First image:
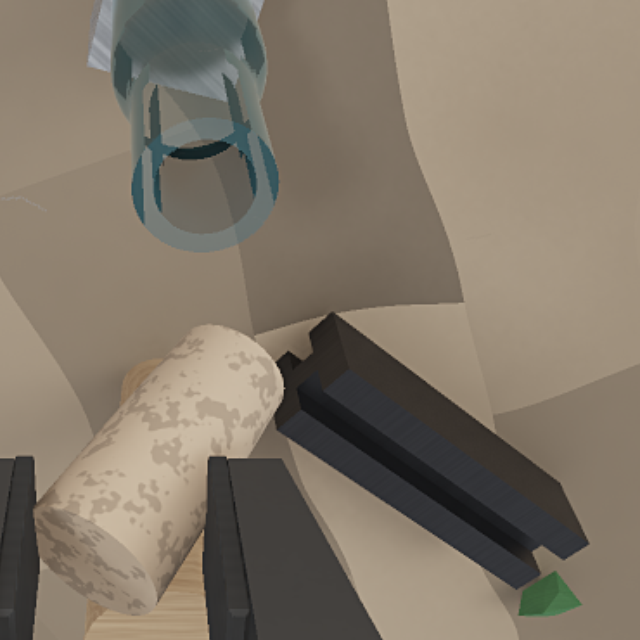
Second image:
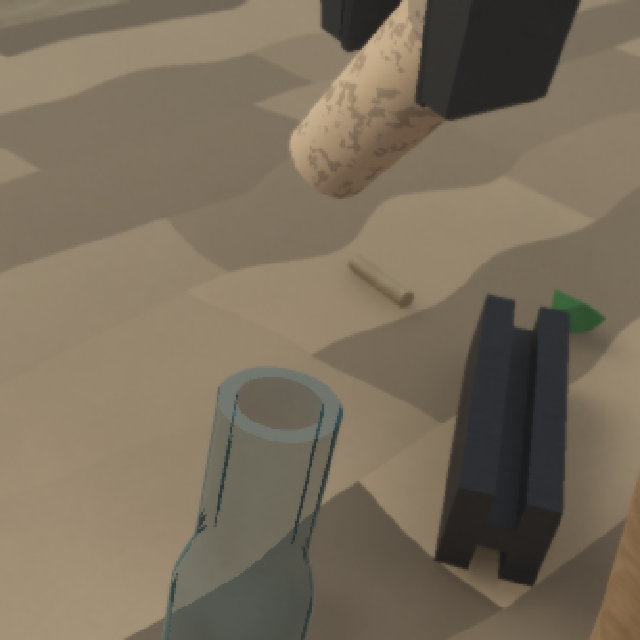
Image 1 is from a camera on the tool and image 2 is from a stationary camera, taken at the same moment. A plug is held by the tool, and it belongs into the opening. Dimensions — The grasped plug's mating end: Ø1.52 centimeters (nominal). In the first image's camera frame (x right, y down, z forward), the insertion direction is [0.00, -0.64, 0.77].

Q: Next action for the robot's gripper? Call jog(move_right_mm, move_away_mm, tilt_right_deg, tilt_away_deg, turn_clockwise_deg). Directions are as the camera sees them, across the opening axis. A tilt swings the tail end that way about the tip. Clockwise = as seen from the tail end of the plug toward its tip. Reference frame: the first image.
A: jog(0.0, 0.0, 34, -5, 0)
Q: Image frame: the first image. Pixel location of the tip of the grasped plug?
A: [230, 371]
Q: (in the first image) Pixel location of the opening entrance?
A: [205, 188]
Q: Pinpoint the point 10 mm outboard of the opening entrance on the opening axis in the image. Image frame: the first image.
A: [209, 219]
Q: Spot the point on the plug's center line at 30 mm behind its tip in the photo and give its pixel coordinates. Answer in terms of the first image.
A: [92, 557]
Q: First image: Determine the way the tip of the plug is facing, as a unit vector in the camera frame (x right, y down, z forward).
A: [0.53, -0.66, 0.53]
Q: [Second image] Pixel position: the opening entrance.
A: [279, 403]
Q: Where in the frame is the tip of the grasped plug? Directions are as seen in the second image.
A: [328, 159]
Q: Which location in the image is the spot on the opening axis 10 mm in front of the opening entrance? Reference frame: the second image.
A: [289, 356]
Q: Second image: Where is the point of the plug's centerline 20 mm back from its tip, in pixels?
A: [408, 80]
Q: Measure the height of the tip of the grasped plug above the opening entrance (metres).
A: 0.0468 m
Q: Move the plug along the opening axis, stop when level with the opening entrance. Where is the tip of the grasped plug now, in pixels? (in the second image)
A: [279, 402]
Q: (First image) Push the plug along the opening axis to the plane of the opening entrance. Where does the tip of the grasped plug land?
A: [205, 188]
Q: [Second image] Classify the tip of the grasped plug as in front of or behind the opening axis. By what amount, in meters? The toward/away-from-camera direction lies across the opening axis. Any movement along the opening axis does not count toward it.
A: 0.0000 m
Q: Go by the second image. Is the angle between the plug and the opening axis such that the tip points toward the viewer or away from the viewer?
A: Away
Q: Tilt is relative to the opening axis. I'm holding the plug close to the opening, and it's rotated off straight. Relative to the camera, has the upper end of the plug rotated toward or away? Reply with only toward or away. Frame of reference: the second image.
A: toward
